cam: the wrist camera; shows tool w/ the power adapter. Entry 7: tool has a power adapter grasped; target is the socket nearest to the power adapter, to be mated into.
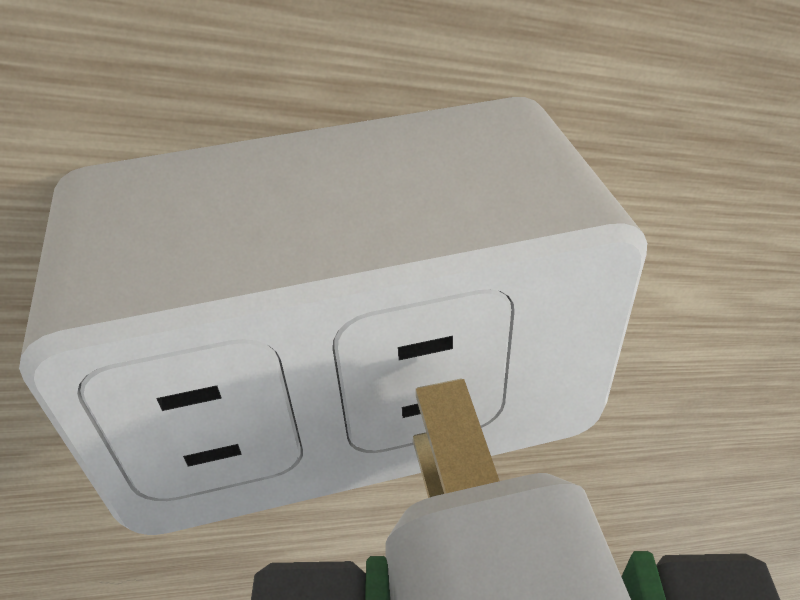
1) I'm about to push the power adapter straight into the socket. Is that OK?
Not yet. Tilt the power adapter's back end 8° towards the camera, pivoting on its tip. Shift the power adapter 0.5 mm towards the camera. Then guide it straight in.
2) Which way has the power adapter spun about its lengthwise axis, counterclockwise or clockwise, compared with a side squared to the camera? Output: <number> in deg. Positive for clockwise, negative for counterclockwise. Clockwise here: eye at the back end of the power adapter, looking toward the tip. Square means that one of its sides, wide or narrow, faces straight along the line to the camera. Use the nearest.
11
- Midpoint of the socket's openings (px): [426, 378]
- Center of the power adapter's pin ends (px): [436, 409]
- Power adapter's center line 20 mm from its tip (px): [482, 557]
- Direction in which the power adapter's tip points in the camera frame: [-0.23, -0.77, 0.60]
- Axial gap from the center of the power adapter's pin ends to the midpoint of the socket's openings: 4.9 mm
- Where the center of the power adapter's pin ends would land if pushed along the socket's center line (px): [426, 381]
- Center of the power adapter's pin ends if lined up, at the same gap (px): [436, 406]
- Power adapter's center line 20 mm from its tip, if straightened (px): [484, 547]
